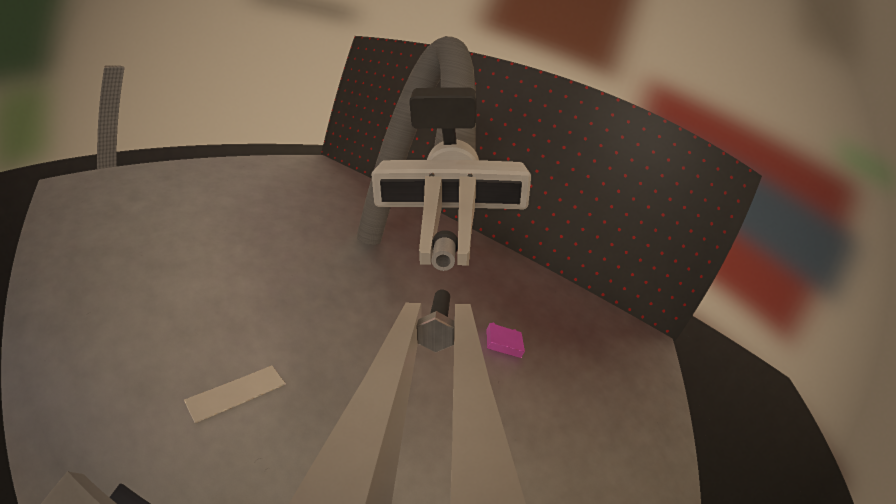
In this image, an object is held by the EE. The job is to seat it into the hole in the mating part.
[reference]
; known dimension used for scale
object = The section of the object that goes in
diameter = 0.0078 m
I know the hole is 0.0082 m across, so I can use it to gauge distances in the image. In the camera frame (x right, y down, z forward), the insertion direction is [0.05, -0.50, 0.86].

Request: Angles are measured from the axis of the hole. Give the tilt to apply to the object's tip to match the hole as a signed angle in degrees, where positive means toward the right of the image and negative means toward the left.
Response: -2°

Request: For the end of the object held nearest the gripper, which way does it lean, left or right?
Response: left

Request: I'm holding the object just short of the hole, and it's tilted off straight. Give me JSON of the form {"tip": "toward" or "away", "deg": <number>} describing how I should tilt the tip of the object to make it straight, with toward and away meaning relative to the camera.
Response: {"tip": "toward", "deg": 11}

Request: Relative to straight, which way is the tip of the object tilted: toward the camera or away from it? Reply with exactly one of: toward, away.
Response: away
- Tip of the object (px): (442, 296)
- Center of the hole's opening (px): (443, 261)
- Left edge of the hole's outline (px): (435, 260)
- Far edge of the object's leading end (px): (441, 303)
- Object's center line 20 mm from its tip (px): (438, 317)
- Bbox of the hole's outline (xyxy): [435, 254, 450, 267]
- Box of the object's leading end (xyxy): [434, 289, 450, 303]
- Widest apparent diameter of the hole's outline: 15 px
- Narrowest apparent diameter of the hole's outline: 12 px
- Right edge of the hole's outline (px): (450, 261)
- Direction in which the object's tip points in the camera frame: [0.06, -0.32, 0.95]
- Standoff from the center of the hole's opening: 29 mm
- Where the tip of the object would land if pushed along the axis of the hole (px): (445, 264)
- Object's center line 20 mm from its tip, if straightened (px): (439, 324)
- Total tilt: 12 deg
